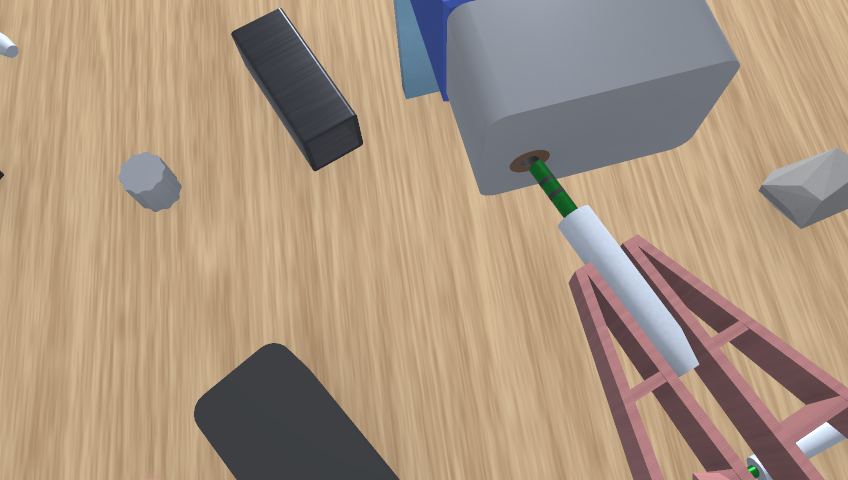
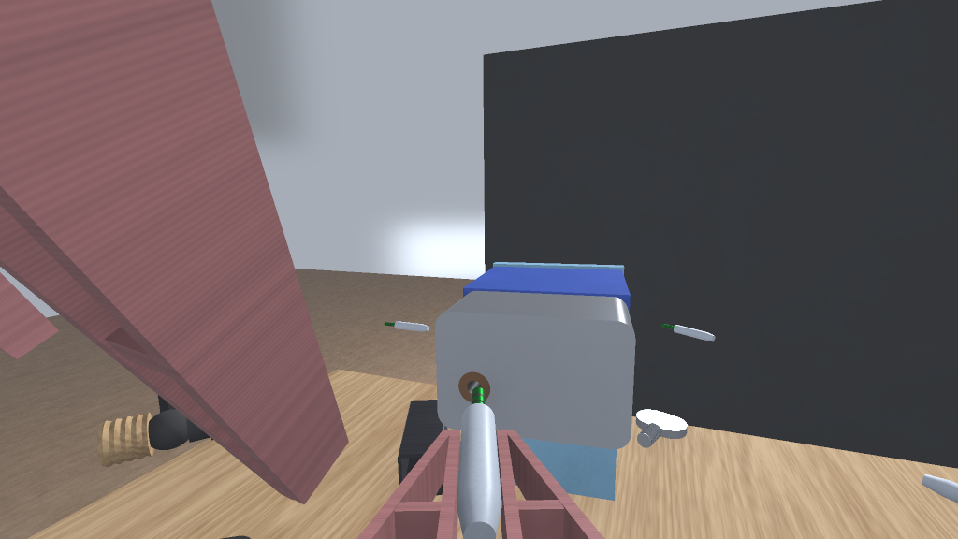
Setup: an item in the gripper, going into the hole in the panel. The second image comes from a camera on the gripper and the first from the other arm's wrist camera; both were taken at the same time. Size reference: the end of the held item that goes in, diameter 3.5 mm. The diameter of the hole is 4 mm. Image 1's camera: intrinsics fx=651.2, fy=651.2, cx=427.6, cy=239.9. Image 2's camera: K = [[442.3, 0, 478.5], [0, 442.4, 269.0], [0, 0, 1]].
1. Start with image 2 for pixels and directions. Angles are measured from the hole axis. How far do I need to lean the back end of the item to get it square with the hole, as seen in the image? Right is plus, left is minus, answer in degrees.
-15°

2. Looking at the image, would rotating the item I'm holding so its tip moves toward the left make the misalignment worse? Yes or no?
Yes

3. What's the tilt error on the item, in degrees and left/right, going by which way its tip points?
15° left

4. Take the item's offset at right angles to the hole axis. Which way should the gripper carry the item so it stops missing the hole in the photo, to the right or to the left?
It should carry it to the left.

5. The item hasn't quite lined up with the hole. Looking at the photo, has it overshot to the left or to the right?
It has overshot to the right.

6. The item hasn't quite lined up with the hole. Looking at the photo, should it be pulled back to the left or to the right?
It should be pulled back to the left.

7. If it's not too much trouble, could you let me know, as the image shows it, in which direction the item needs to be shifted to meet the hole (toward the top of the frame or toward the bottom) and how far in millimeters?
Toward the top of the frame, 1.0 mm
